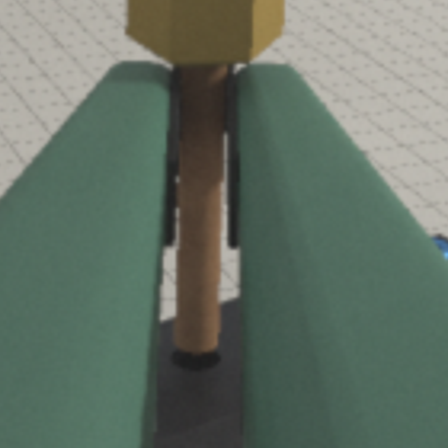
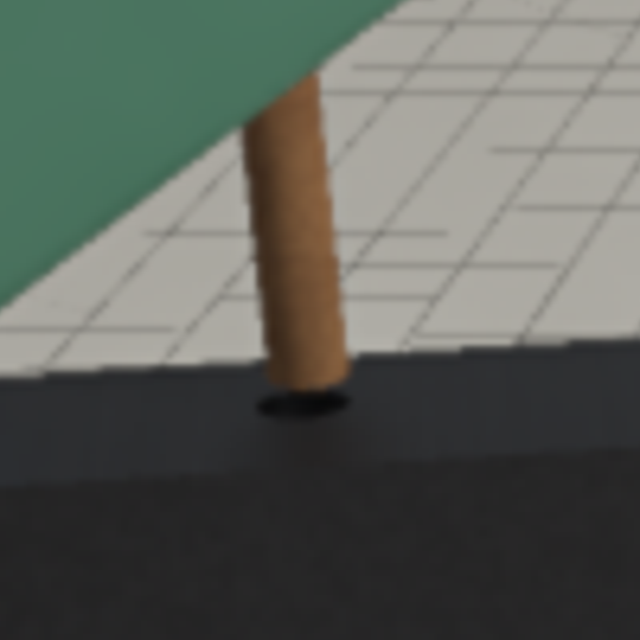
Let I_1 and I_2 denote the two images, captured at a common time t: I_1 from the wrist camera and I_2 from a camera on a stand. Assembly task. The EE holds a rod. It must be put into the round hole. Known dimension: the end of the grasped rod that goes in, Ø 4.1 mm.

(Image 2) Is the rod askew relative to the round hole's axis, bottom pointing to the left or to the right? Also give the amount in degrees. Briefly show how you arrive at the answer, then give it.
Bottom at (308, 373)
10 mm back along its center line: (287, 184)
If it were straight, that would be at (295, 179)
The difference has a component of 8.0 px to the left
At about 20.4 px/mm, that's 8.0 / 20.4 = 0.4 mm
Its rear end leans asin(0.4 / 10) = 2° that way, so its bottom points to the right
Answer: 2 degrees right
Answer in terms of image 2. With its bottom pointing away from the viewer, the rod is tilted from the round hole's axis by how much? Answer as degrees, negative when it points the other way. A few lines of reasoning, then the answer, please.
If it were straight, the rod would be seen about 73° from end-on
It's seen about 69° from end-on
Its rear end leans 73 - 69 = 4° toward the viewer, so its bottom points away from the viewer
Answer: +4
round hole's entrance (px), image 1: (195, 358)
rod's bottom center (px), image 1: (196, 340)
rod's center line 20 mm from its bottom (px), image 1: (201, 147)
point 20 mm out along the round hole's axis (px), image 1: (198, 157)
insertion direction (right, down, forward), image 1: [-0.02, 0.98, 0.20]
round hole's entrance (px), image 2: (302, 404)
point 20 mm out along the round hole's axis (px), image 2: (276, 13)
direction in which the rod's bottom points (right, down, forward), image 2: [0.08, 0.95, 0.31]
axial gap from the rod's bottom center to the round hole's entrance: 1.5 mm
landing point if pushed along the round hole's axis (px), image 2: (310, 401)
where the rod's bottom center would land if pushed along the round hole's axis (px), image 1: (196, 355)
